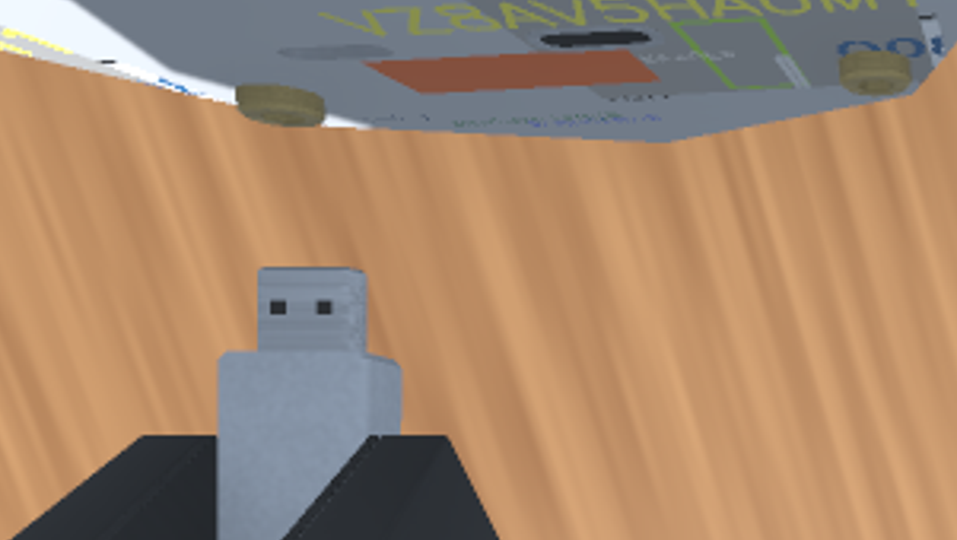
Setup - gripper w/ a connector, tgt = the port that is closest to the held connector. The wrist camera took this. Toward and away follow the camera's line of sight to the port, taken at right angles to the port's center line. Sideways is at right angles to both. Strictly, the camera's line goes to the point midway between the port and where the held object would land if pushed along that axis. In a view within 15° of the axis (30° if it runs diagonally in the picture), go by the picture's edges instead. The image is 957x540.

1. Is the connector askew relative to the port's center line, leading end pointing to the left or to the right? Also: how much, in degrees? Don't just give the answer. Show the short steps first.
Leading end at (313, 270)
10 mm back along its center line: (312, 393)
If it were straight, that would be at (330, 394)
The difference has a component of 17.4 px to the left
At about 15.01 px/mm, that's 17.4 / 15.01 = 1.2 mm
Its tail end leans asin(1.2 / 10) = 7° that way, so its leading end points to the right
So: Right, 7°
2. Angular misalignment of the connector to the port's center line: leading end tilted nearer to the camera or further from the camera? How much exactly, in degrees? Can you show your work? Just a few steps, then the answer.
If it were straight, the connector would be seen about 82° from end-on
It's seen about 78° from end-on
Its tail end leans 82 - 78 = 4° nearer to the camera, so its leading end points further from the camera
So: Further, 4°
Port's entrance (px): (336, 52)
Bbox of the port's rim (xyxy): [278, 44, 392, 60]
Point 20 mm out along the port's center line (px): (370, 308)
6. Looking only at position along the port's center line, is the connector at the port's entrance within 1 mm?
No
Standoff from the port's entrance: 16.8 mm
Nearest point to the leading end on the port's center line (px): (364, 268)
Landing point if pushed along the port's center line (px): (282, 53)
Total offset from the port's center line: 3.9 mm
